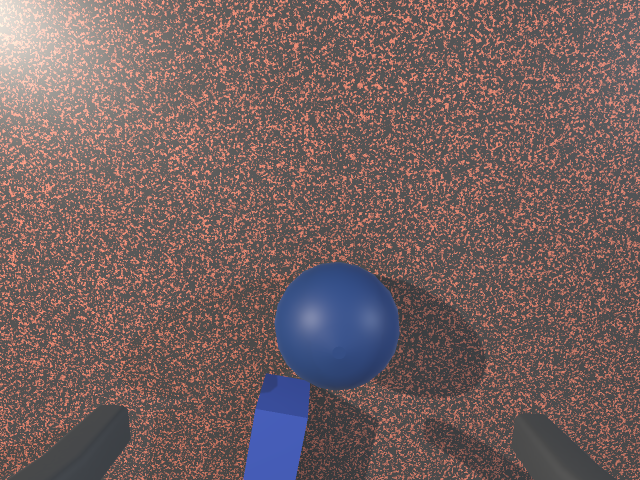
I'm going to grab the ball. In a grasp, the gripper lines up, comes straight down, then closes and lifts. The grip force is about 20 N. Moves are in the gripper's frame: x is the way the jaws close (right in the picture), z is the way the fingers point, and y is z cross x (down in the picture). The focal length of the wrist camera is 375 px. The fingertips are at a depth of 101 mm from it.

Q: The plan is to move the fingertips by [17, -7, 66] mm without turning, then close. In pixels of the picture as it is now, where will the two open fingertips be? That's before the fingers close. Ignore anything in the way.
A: [243, 311] and [478, 316]

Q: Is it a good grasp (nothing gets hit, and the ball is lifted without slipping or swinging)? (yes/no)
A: yes

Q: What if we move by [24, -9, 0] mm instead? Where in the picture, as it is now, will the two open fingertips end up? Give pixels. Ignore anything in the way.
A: [217, 395] and [609, 403]

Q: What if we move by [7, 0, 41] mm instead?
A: [203, 354] and [477, 359]

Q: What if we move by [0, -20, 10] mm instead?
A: [143, 339] and [502, 346]

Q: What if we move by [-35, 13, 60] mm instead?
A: [121, 360] and [359, 365]

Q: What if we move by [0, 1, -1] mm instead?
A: [126, 431] and [515, 439]

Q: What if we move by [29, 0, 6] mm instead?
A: [243, 412] and [606, 420]

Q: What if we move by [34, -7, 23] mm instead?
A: [267, 359] and [585, 366]
